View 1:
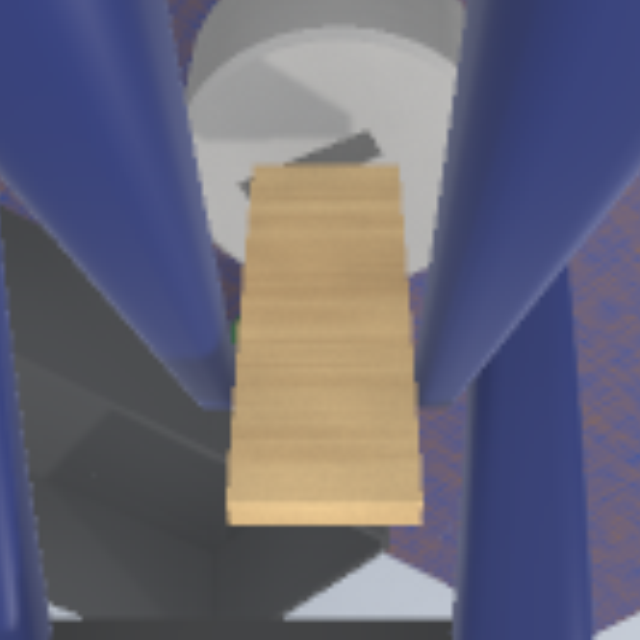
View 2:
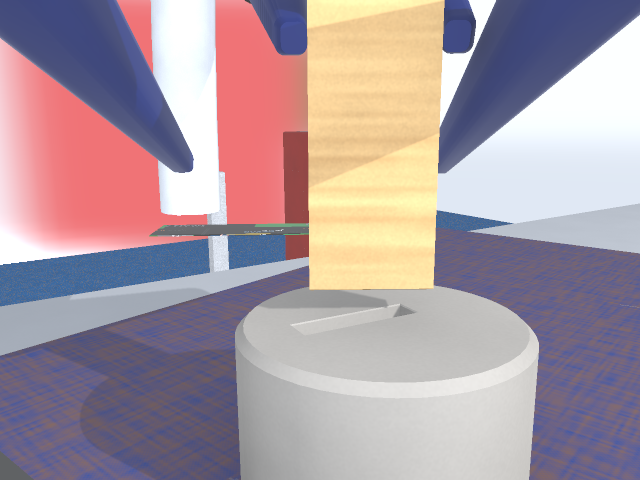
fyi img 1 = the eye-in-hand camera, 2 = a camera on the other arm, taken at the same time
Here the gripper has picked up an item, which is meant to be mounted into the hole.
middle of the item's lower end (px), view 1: (326, 175)
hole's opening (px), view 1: (308, 169)
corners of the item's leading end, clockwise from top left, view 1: (252, 165), (399, 164), (398, 187), (254, 188)
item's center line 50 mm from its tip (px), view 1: (325, 351)
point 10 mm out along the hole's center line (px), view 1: (307, 198)
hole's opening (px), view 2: (356, 318)
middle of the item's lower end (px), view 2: (370, 286)
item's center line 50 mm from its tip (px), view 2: (373, 66)
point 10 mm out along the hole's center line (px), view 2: (356, 276)
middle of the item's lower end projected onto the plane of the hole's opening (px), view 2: (369, 313)
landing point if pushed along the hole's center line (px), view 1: (326, 156)

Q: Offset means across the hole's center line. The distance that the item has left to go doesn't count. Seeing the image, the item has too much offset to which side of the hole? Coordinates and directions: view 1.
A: The right

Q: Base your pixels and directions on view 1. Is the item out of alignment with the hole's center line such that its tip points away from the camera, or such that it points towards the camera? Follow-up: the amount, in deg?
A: away, 0.1°

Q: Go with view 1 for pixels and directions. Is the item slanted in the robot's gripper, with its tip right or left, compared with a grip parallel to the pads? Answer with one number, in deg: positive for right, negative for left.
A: -0.5

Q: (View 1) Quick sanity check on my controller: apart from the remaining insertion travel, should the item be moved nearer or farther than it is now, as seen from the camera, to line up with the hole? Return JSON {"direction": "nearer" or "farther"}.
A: {"direction": "farther"}

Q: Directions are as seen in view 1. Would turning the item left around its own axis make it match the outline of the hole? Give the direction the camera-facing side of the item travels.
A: yes

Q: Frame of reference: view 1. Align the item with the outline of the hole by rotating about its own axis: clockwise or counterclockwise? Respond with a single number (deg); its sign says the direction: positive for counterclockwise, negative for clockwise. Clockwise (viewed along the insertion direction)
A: 26.9

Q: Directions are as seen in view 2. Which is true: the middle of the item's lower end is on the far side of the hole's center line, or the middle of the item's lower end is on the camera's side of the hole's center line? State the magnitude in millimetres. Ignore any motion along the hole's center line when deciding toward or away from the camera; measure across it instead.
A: far side, 3.6 mm

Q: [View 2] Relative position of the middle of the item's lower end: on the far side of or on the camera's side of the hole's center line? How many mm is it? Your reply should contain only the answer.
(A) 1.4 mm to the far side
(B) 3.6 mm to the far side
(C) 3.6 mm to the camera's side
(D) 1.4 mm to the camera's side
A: B
